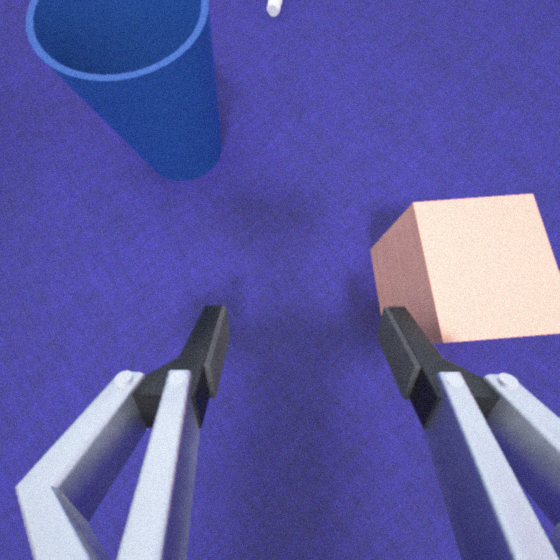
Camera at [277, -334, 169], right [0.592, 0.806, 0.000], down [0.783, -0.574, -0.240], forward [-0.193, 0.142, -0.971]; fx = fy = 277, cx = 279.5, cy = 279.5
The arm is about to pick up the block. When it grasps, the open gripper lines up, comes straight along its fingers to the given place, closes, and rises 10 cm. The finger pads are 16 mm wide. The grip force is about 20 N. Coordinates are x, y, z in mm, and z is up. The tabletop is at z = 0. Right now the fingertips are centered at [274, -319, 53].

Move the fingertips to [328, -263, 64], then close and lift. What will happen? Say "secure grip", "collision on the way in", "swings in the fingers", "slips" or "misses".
misses

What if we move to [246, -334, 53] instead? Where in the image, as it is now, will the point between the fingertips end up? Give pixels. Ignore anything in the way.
[237, 289]

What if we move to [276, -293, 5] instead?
[333, 305]
